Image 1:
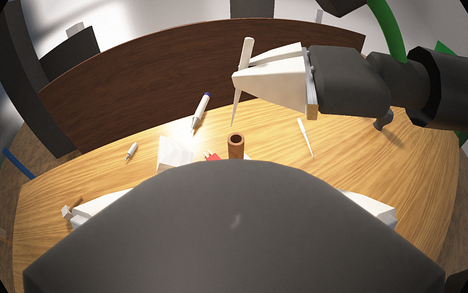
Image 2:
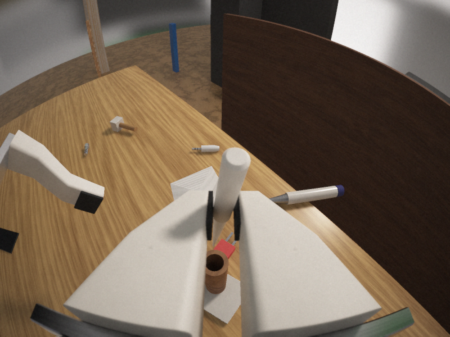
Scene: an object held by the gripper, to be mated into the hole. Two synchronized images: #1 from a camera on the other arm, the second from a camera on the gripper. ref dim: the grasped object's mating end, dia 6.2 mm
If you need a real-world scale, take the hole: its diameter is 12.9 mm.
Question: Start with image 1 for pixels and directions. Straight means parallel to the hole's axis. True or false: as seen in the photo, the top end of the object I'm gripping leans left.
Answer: False

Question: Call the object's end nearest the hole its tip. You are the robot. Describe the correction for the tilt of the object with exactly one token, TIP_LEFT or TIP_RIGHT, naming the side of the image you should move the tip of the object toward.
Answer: TIP_RIGHT

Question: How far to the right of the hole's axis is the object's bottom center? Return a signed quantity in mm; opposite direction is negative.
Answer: -5.1

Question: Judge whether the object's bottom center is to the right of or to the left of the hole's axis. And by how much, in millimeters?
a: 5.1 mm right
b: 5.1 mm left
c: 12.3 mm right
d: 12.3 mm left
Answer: b

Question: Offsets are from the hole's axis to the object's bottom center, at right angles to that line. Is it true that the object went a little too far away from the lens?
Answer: Yes

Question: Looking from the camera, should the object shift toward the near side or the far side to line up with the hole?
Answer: Near side

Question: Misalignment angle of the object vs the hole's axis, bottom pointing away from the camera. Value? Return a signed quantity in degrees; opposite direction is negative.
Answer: -2

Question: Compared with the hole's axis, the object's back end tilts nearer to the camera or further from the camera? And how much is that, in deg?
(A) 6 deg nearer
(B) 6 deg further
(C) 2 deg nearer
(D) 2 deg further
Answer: D

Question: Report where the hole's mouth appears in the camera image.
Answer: (236, 138)

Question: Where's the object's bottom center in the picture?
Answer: (230, 126)

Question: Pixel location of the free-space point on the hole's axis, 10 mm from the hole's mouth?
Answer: (235, 132)

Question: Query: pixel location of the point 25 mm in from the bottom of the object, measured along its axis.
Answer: (234, 107)

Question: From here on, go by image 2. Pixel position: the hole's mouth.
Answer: (214, 262)

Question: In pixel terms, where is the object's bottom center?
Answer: (213, 245)

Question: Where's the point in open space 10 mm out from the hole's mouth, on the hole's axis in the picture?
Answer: (214, 257)

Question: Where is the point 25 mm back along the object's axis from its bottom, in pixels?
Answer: (216, 234)

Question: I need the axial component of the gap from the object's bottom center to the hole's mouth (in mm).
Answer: 17.8

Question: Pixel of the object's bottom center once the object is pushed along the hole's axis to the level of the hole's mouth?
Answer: (213, 255)

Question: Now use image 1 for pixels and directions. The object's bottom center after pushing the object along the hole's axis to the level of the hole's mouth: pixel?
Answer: (231, 138)
